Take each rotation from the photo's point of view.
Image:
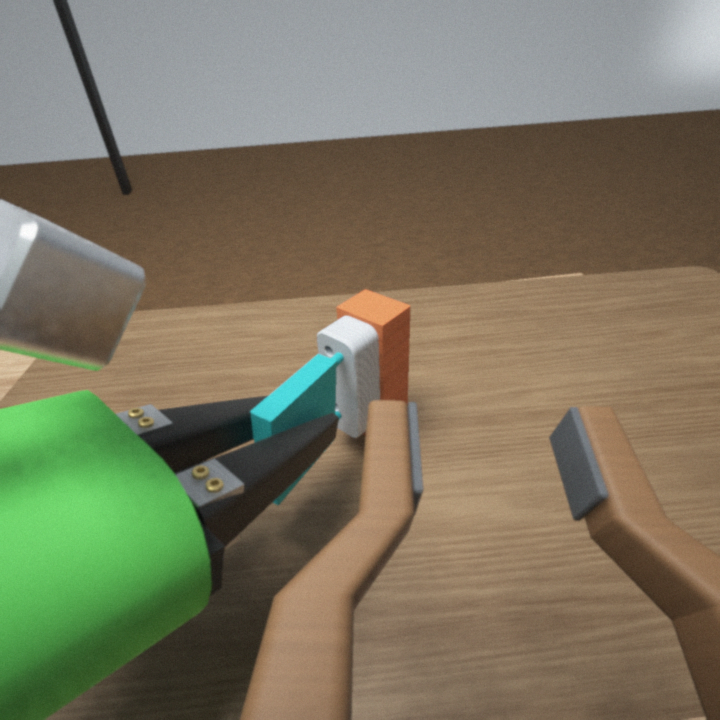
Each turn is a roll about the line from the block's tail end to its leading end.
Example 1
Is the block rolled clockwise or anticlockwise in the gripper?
Clockwise
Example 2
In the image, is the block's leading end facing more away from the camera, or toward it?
Away
